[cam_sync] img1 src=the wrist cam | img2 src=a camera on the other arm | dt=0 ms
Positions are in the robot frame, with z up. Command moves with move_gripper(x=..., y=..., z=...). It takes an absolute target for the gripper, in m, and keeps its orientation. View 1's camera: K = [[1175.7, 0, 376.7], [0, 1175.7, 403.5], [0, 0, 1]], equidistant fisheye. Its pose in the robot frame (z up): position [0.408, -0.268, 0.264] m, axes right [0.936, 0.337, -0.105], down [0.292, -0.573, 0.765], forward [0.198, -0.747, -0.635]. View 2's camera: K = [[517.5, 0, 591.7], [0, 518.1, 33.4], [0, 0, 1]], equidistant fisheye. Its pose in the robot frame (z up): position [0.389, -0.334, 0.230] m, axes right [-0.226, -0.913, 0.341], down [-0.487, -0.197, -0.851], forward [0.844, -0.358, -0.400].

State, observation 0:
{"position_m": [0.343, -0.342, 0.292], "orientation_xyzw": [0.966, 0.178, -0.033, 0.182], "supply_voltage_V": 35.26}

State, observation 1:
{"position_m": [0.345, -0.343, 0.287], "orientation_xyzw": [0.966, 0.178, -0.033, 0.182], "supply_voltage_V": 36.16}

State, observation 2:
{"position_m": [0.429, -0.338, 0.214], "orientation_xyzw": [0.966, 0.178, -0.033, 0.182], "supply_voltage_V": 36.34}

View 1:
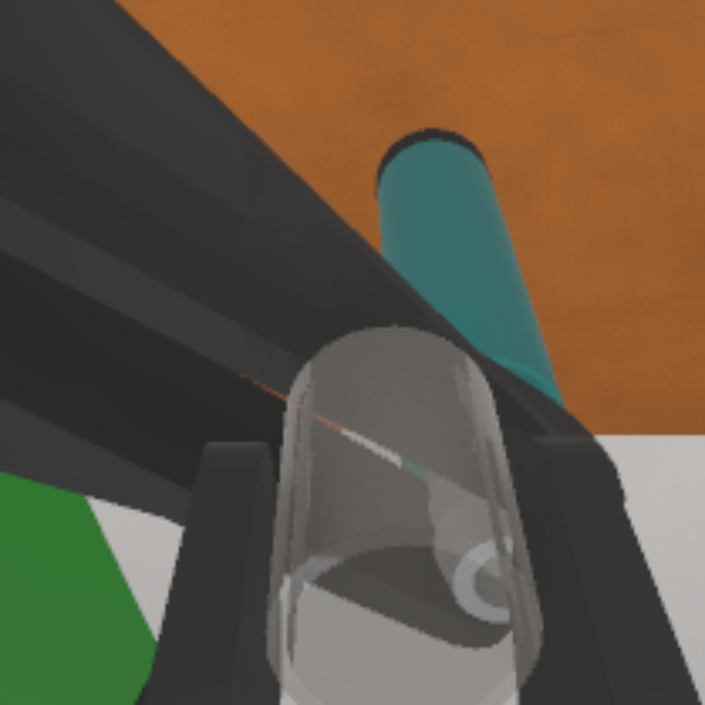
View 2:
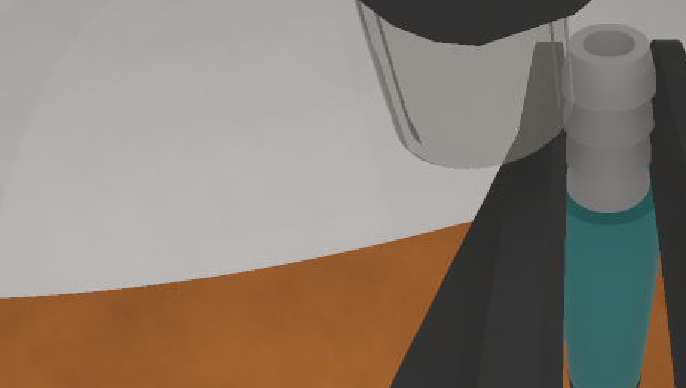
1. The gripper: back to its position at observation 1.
move_gripper(x=0.345, y=-0.343, z=0.287)

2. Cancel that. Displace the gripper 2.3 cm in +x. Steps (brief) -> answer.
Now at [0.429, -0.338, 0.214]
Move by [0.023, 0.000, 0.000]
x: 0.429 + 0.023 = 0.452
y: -0.338 + 0.000 = -0.338
z: 0.214 + 0.000 = 0.214
Answer: move_gripper(x=0.452, y=-0.338, z=0.214)
